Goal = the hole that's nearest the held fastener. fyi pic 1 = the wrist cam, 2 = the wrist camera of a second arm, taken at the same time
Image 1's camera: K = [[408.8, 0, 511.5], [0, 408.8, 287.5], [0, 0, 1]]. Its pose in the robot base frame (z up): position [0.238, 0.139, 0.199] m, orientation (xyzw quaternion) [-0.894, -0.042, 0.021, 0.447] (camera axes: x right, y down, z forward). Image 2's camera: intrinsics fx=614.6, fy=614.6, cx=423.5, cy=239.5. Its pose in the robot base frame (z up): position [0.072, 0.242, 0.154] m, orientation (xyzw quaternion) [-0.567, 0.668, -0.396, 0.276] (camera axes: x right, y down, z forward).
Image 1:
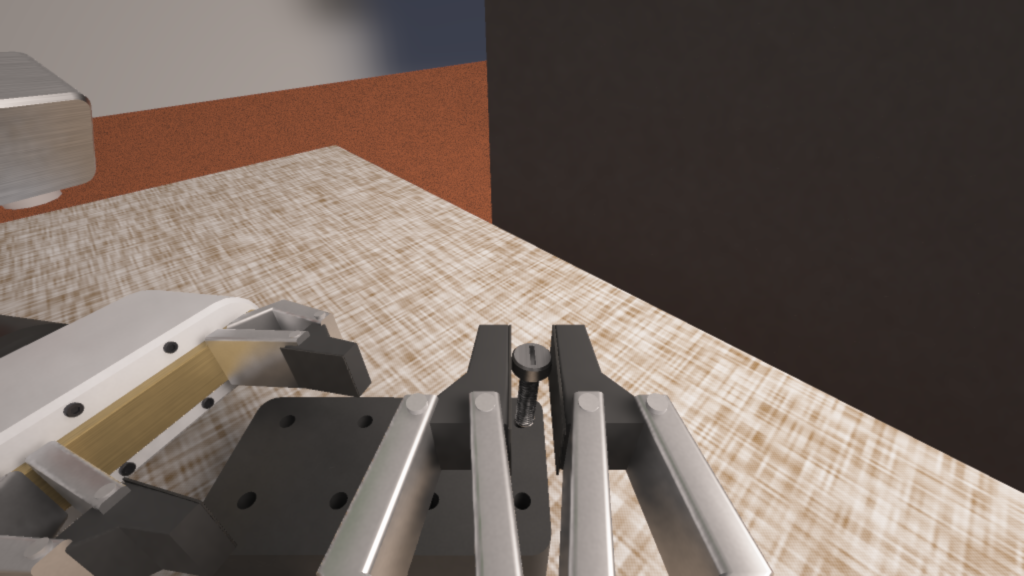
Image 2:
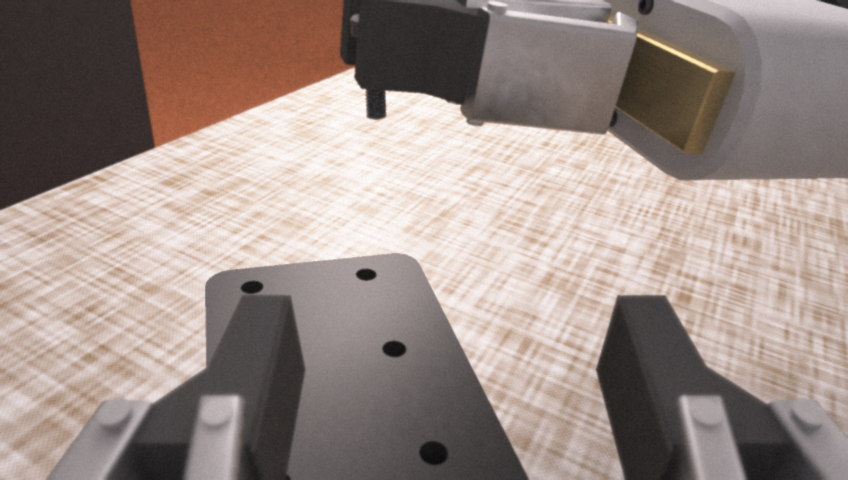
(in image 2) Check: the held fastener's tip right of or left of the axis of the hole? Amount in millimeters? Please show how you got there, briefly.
Tip at (376, 116), hole at (366, 274)
Gap along the axis ≈ 54.7 mm
Pushed straight in, it lands at (369, 274)
Its miss has a component of 3.7 px right
Scale that way ≈ 3.06 px/mm
Offset = 3.7 / 3.06 = 1.2 mm
Answer: 1.2 mm right

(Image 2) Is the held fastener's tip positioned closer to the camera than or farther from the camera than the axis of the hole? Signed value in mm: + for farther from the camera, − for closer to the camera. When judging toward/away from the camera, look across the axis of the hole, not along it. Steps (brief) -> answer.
Image 2: tip at (376, 116), hole at (366, 274)
Image 1: tip at (524, 419), hole at (522, 500)
Let g be the gap along the axis, d the offset away from image 2's camera, and s the offset to the right in image 2
s ≈ 1.2 mm
In image 2 it looks 44.4 mm out along the axis: 0.81 g + 0.59 d = 44.4
In image 1 it looks -0.1 mm across the axis (right is positive): 0.98 d - 0.19 s = -0.1
Solving: g = 54.7 mm, d = 0.1 mm
Answer: 0.1

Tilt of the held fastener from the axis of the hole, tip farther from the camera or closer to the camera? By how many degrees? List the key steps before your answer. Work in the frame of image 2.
If it were straight, the held fastener would be seen about 69° from end-on
It's seen about 71° from end-on
Its top leans 71 - 69 = 2° farther from the camera, so its tip points closer to the camera
Answer: 2° closer
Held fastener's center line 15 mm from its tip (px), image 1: (528, 385)
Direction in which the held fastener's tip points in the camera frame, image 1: [-0.06, 0.84, 0.55]
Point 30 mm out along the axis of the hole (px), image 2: (369, 194)
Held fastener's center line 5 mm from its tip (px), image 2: (375, 99)
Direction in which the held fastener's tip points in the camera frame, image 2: [0.00, 0.87, 0.50]
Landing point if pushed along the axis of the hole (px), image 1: (522, 504)
